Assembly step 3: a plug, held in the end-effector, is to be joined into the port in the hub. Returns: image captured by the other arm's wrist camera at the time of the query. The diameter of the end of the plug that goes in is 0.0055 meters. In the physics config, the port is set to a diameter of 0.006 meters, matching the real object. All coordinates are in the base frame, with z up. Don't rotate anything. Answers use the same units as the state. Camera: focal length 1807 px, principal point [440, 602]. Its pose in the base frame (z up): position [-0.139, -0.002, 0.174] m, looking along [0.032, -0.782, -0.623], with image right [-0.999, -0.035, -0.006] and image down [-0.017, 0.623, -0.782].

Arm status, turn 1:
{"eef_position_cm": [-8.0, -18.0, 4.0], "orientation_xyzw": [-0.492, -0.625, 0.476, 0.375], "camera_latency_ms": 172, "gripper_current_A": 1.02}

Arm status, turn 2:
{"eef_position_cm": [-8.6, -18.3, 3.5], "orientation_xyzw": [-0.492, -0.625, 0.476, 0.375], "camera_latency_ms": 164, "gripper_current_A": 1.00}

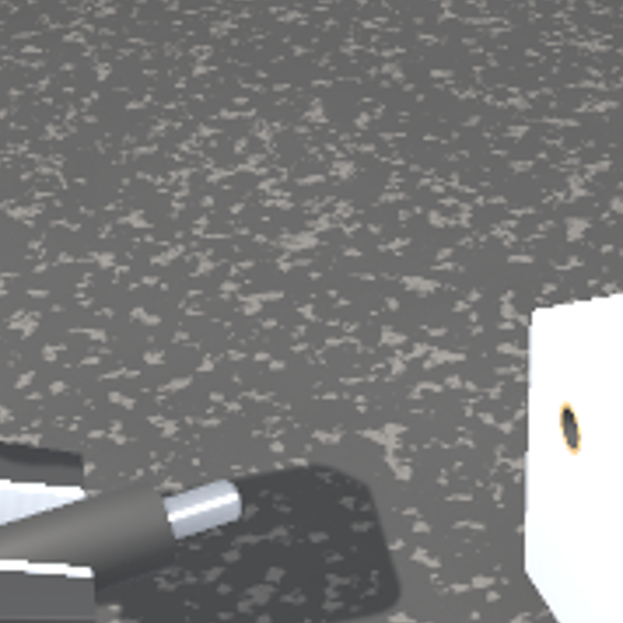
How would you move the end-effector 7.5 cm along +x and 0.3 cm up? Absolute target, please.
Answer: [-1.1, -18.3, 3.8]
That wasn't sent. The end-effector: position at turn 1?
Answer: [-8.0, -18.0, 4.0]
